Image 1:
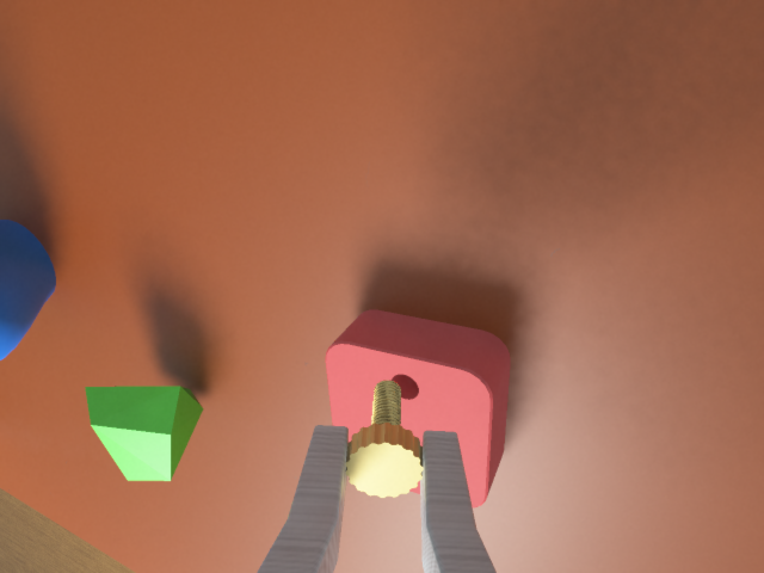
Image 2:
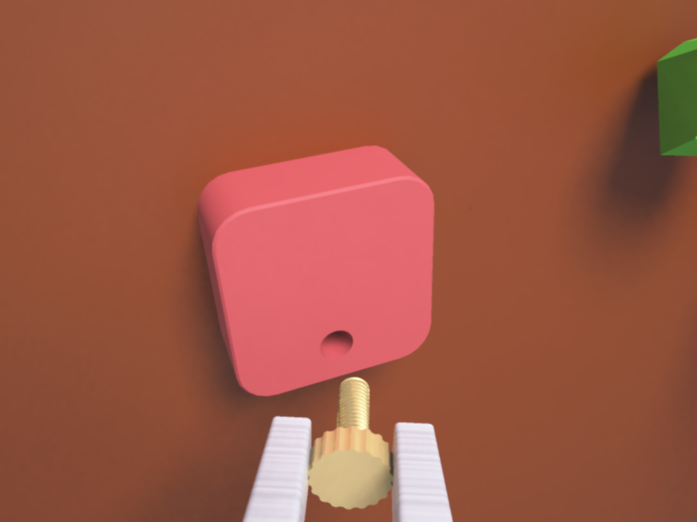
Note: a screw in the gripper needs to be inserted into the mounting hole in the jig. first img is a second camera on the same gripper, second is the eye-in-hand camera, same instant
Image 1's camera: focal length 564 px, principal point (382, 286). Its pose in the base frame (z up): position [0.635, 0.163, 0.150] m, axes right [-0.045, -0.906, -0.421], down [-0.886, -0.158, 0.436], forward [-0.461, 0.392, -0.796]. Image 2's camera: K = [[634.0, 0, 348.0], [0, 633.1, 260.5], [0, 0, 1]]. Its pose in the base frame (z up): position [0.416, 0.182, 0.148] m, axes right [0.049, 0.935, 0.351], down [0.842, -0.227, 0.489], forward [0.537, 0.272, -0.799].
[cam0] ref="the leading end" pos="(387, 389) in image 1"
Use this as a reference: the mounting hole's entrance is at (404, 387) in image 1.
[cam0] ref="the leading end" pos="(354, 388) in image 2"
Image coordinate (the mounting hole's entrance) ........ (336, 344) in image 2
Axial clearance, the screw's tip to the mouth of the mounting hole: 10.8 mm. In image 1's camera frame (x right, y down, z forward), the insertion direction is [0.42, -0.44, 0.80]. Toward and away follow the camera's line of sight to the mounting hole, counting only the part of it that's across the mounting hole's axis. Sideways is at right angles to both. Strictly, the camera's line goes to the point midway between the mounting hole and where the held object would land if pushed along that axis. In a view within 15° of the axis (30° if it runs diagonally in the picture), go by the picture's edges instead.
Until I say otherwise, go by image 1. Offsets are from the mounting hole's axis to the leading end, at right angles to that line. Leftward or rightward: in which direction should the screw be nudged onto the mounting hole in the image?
Rightward
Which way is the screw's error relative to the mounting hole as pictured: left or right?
Left
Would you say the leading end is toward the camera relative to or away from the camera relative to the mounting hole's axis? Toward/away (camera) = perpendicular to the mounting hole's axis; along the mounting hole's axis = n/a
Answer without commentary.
toward
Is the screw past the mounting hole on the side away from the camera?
No
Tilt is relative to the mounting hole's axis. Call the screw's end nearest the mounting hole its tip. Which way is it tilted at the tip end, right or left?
left
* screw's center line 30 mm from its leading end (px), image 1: (384, 470)
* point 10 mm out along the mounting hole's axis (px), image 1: (391, 406)
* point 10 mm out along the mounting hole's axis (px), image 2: (349, 368)
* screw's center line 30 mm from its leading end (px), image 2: (350, 480)
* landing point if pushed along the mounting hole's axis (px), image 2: (340, 362)
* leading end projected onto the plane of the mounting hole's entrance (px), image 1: (402, 369)
